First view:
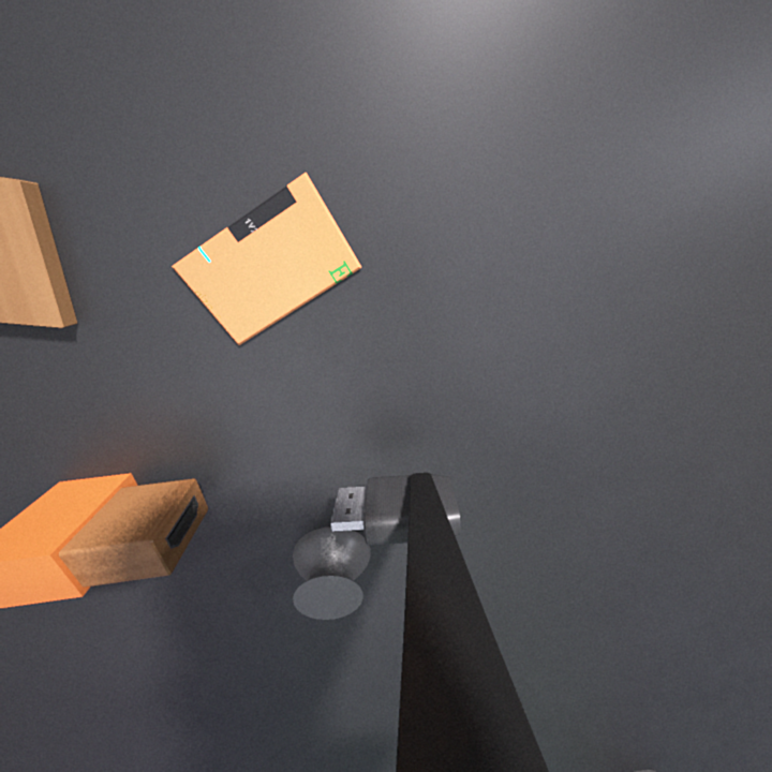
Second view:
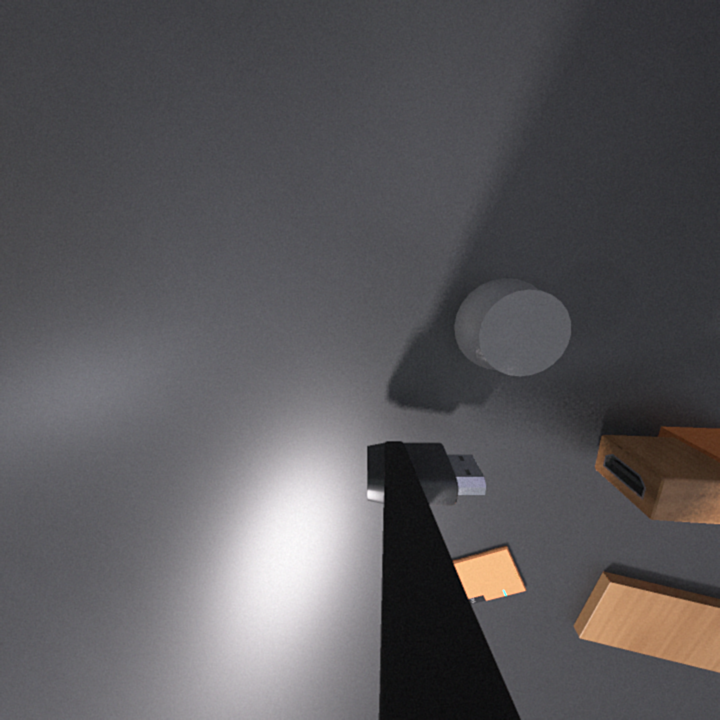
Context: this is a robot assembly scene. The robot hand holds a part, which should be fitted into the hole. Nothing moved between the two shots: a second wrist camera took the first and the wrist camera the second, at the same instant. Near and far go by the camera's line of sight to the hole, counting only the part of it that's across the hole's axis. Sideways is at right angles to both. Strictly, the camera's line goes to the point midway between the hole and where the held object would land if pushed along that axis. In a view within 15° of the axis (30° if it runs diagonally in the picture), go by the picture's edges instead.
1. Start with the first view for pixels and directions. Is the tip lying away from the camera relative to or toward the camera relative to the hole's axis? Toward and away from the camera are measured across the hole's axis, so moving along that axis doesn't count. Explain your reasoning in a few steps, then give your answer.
The first view: tip at (335,510), hole at (184,522)
The second view: tip at (477,471), hole at (623,472)
Let g be the gap along the axis, d the offset away from the first view's camera, and s the offset downward in the first view
s ≈ 2.1 mm
In the first view it looks 36.4 mm out along the axis: 0.86 g + 0.51 d - 0.01 s = 36.4
In the second view it looks 1.7 mm across the axis (down is positive): -0.98 d - 0.18 s = 1.7
Solving: g = 43.6 mm, d = -2.1 mm
So: Toward
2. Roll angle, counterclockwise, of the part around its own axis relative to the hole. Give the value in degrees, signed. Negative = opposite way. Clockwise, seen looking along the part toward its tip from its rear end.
-5
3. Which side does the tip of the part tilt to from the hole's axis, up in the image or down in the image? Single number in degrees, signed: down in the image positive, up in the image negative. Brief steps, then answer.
Tip at (335,510)
30 mm back along its center line: (440,504)
If it were straight, that would be at (438,497)
The difference has a component of 7.2 px down in the image
At about 3.74 px/mm, that's 7.2 / 3.74 = 1.9 mm
Its rear end leans asin(1.9 / 30) = 4° that way, so its tip points up in the image
So: -4
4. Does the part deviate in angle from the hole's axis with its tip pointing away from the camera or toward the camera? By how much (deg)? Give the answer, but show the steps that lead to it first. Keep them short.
If it were straight, the part would be seen about 81° from end-on
It's seen about 78° from end-on
Its rear end leans 81 - 78 = 3° toward the camera, so its tip points away from the camera
So: 3° away
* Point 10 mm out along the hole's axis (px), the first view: (220,518)
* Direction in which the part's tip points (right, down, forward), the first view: [-1.00, 0.07, 0.03]
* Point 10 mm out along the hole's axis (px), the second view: (588,471)
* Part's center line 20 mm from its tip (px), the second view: (412,471)
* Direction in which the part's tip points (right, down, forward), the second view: [1.00, 0.00, 0.00]
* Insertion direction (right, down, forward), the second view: [1.00, 0.02, -0.09]
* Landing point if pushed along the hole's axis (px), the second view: (631,479)
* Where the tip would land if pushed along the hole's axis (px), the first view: (179,531)
